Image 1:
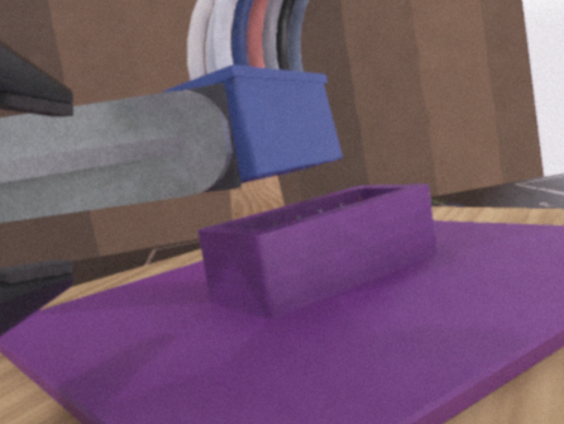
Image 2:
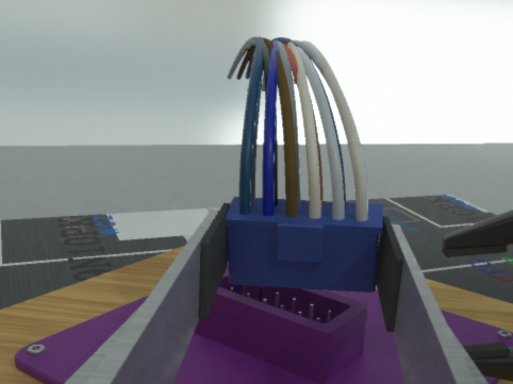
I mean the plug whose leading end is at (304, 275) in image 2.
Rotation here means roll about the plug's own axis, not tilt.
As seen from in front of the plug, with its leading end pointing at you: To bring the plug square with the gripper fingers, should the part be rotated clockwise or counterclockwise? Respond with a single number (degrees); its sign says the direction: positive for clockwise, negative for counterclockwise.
5

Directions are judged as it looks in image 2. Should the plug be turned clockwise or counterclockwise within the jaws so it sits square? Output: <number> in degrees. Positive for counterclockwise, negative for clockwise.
5

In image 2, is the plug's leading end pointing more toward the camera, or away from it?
Away

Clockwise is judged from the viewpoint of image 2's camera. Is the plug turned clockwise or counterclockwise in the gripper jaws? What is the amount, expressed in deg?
Clockwise, 5°
